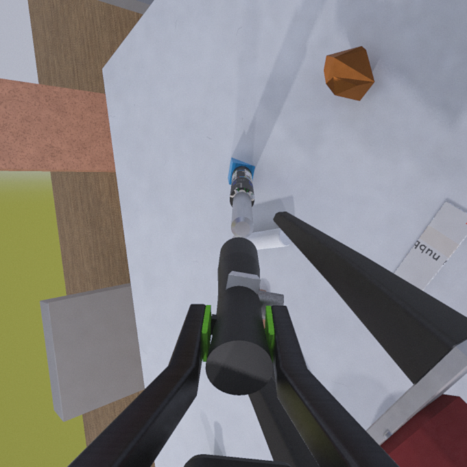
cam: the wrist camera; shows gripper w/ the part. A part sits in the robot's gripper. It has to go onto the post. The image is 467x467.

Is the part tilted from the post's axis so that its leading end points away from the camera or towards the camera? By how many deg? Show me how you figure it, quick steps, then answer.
If it were straight, the part would be seen about 24° from end-on
It's seen about 23° from end-on
Its back end leans 24 - 23 = 1° towards the camera, so its leading end points away from the camera
Answer: Away, 1°
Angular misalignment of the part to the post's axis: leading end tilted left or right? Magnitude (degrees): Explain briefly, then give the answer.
Leading end at x=238, y=254
50 mm back along its center line: x=238, y=310
If it were straight, that would be at x=237, y=312
The difference has a component of 1.2 px right
At about 2.84 px/mm, that's 1.2 / 2.84 = 0.4 mm
Its back end leans asin(0.4 / 50) = 0° that way
Answer: 0°
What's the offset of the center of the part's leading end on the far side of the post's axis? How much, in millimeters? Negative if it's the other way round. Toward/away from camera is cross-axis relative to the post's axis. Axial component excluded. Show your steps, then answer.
Leading end at x=238, y=254, post at x=242, y=228
Gap along the axis ≈ 26.2 mm
Pushed straight on, it lands at x=239, y=235
Its miss has a component of 6.4 px away from the camera
Scale that way ≈ 1.7 px/mm
Offset = 6.4 / 1.7 = 3.8 mm
Answer: 3.8
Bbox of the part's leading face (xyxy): [219, 236, 257, 271]
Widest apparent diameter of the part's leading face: 38 px
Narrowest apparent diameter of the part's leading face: 35 px
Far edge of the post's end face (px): x=242, y=236
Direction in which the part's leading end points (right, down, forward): [0.01, -0.34, 0.94]
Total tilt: 1°
